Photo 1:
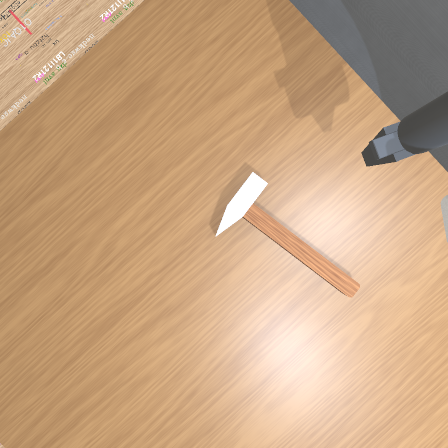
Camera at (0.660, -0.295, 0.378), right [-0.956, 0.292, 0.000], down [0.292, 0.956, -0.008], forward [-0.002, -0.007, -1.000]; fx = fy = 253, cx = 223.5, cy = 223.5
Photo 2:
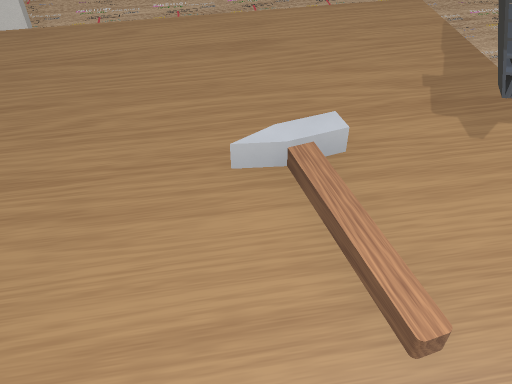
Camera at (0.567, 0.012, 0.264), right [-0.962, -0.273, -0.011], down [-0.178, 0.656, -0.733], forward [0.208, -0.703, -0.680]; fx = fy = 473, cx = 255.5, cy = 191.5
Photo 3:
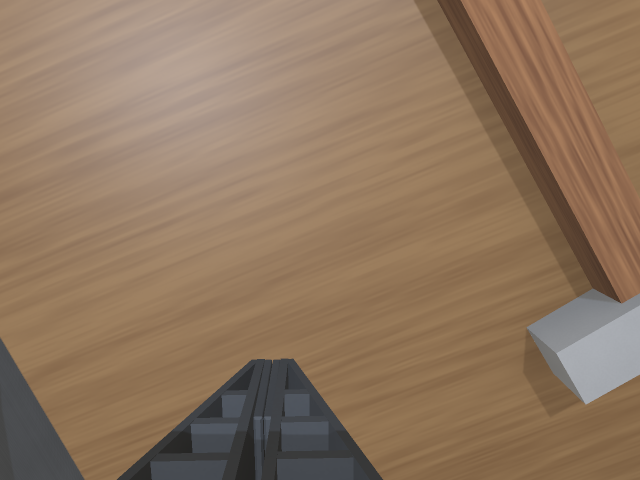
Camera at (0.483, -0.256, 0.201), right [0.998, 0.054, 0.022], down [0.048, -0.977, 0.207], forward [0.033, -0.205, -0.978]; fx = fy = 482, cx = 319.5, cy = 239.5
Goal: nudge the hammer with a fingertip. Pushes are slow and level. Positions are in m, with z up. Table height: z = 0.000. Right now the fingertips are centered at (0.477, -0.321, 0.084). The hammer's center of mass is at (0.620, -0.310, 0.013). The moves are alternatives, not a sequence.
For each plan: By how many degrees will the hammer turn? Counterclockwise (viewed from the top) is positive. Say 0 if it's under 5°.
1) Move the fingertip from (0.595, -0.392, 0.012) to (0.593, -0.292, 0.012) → -50
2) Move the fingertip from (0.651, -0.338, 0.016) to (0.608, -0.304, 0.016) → 0
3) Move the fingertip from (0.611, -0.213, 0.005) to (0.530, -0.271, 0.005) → 41
